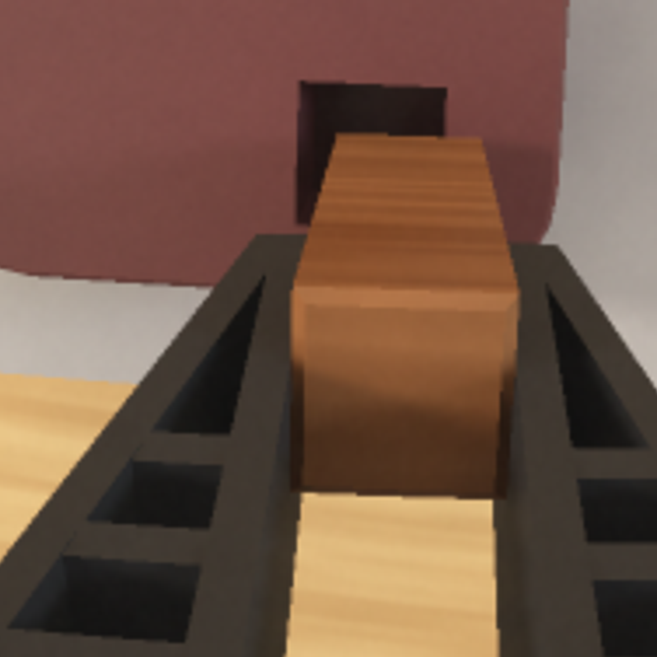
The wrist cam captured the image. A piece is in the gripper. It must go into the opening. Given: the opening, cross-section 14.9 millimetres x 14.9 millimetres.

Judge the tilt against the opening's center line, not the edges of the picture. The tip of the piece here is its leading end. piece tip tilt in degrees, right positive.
-1.7
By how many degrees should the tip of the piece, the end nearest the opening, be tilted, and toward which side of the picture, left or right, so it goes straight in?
1.7° to the right
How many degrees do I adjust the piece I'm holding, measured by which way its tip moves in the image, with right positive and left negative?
1.7°
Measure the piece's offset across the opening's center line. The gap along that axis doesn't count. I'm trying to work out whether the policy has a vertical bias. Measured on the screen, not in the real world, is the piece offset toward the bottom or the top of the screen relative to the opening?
Bottom
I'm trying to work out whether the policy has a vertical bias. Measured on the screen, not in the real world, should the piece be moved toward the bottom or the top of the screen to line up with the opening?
Top
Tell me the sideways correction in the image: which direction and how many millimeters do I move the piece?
Left, 3.8 mm
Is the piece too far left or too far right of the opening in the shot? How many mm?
Right, 3.8 mm
